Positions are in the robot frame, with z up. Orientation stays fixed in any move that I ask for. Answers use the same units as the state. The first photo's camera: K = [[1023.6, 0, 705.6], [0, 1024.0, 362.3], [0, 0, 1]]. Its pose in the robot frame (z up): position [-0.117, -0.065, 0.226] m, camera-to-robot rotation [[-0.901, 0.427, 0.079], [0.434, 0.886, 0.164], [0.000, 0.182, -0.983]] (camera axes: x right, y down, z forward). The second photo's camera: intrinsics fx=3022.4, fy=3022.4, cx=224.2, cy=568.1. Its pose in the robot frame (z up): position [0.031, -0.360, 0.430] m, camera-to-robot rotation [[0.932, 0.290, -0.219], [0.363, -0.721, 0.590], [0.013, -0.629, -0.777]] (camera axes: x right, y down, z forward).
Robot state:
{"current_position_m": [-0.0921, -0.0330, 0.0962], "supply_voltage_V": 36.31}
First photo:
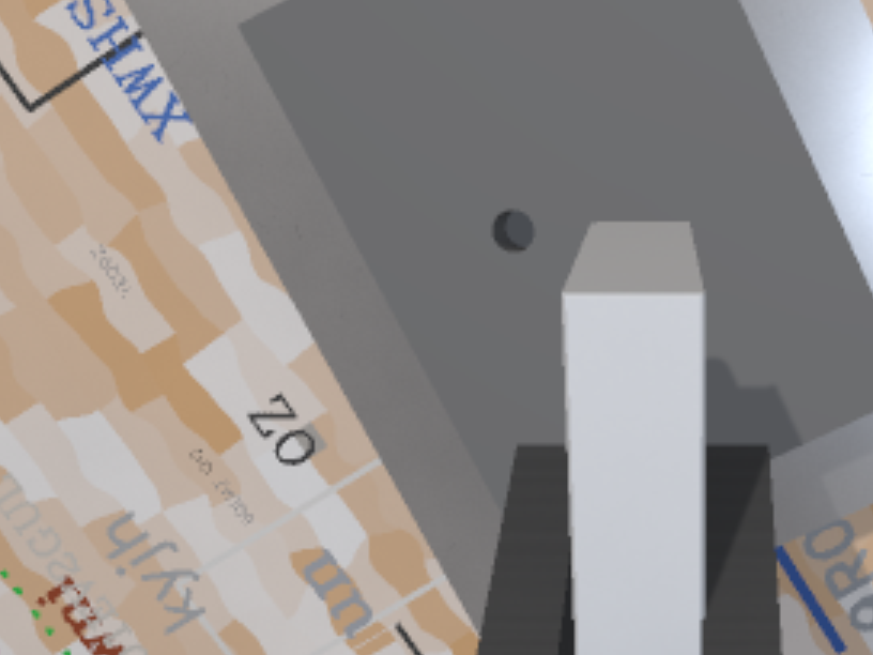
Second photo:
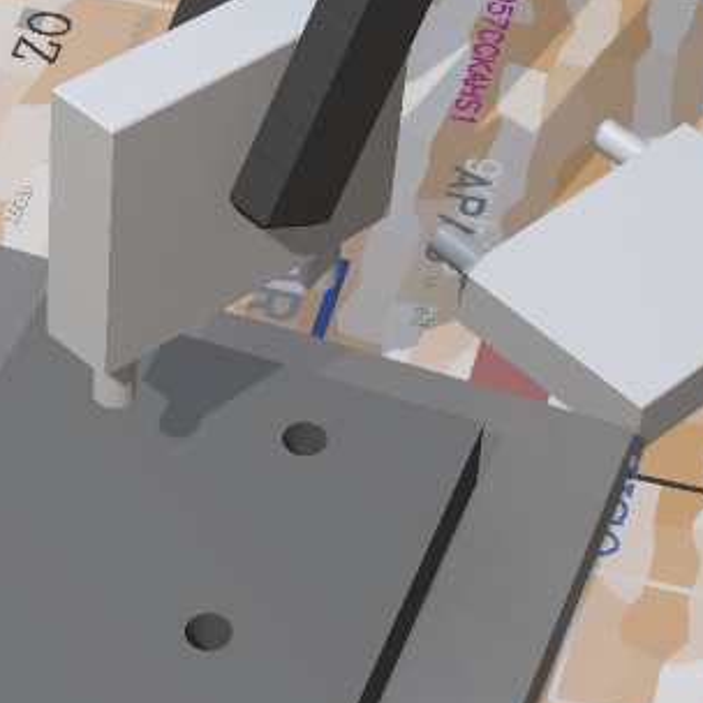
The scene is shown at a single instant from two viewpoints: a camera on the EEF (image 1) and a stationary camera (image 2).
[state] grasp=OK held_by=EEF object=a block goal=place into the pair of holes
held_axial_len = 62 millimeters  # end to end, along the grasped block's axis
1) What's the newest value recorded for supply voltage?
36.31 V
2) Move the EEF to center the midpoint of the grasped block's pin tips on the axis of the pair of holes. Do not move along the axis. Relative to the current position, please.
[0.0124, -0.0120, 0.0000]
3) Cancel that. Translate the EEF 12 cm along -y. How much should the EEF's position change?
[0.0000, -0.1200, 0.0000]
